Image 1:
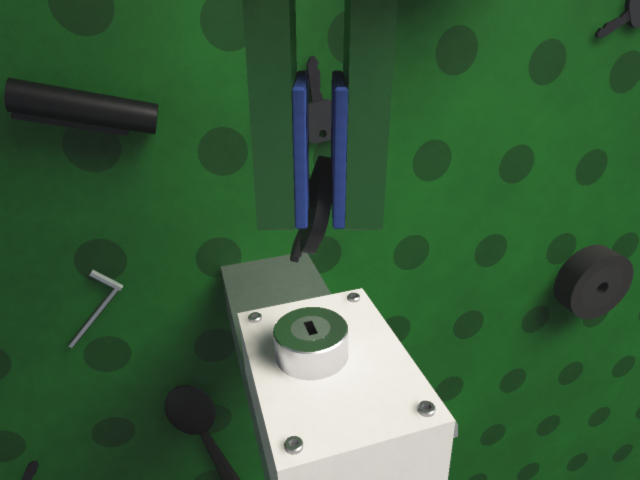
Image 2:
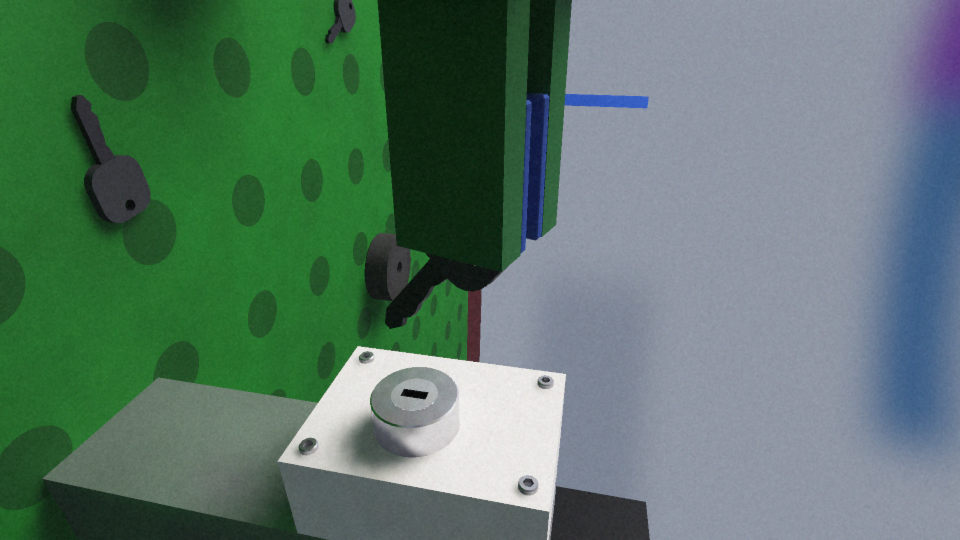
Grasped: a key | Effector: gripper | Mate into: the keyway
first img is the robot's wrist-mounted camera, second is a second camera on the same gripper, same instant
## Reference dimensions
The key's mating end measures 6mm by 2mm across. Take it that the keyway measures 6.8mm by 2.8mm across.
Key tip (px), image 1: (293, 257)
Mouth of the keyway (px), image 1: (310, 327)
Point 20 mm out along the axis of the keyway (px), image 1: (307, 271)
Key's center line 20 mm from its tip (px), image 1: (307, 226)
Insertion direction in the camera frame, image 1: [0.04, 0.89, 0.46]
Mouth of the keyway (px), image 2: (414, 394)
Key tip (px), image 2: (389, 324)
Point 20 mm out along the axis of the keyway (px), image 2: (408, 330)
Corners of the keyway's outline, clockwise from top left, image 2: (403, 388), (428, 392), (425, 399), (400, 395)
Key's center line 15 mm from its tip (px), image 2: (427, 283)
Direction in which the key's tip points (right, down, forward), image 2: [-0.62, 0.65, 0.44]
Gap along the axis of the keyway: 23.2 mm
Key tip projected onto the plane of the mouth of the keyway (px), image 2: (398, 400)
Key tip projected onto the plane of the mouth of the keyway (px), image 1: (298, 323)
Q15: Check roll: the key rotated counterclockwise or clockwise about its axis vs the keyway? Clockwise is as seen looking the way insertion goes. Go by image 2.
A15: Clockwise
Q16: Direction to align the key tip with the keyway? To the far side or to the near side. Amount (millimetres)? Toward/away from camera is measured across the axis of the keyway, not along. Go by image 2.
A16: 1.5 mm to the far side
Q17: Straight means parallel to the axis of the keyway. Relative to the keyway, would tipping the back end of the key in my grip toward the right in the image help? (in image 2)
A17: No
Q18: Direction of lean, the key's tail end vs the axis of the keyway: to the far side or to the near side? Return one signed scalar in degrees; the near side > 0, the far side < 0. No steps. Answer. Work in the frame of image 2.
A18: 14
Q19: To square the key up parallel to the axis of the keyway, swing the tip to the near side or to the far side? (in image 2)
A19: Near side
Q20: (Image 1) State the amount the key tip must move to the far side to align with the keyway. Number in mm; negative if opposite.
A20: -2.6
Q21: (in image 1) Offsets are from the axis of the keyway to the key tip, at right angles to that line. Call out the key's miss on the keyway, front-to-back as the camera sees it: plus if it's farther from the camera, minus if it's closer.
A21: +2.6 mm
